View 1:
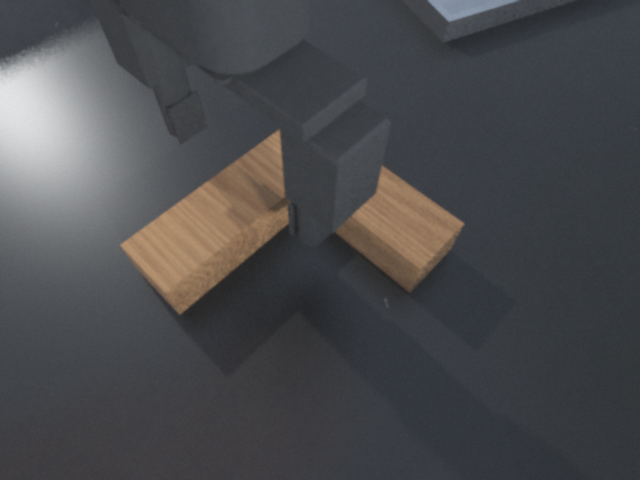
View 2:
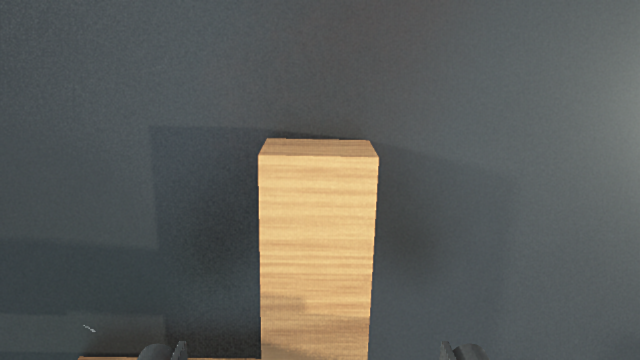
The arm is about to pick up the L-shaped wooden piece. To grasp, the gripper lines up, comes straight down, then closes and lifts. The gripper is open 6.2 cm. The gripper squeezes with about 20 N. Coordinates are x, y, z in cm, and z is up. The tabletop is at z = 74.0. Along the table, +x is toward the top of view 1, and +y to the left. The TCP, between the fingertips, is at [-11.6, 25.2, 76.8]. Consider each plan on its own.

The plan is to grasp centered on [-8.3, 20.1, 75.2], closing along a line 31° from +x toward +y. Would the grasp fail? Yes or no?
Yes

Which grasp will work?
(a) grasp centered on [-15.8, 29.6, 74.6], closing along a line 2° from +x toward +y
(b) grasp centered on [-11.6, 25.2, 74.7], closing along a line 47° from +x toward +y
(b)

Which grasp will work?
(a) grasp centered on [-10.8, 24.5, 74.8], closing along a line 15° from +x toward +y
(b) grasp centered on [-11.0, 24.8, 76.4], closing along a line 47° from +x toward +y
(a)
